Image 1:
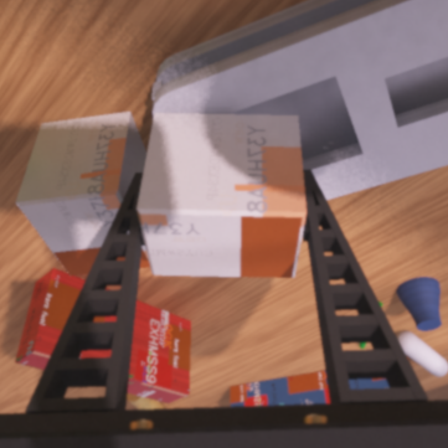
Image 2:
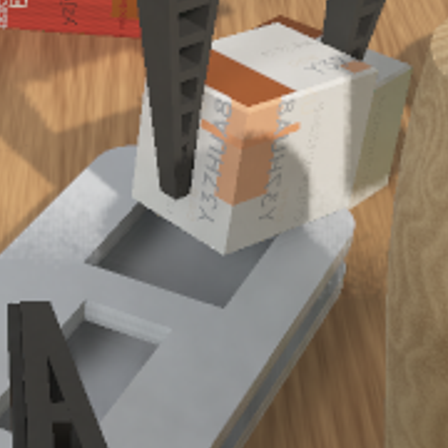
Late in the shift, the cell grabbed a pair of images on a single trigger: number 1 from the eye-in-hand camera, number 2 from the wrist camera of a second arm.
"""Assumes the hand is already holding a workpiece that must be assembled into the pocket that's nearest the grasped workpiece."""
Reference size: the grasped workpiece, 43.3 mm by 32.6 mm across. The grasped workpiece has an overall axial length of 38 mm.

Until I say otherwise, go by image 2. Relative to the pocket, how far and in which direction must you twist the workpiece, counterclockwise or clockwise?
Twist it 23.8° counterclockwise.

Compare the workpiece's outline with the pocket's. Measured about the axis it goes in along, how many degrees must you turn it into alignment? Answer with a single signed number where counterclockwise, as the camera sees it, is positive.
+23.8 degrees

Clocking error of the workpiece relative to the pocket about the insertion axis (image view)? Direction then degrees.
CW 23.8 deg

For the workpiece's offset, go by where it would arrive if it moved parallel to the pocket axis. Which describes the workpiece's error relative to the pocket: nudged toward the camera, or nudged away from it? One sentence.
It's nudged away from the camera.

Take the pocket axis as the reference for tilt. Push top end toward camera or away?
toward

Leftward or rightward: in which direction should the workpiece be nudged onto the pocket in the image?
Leftward
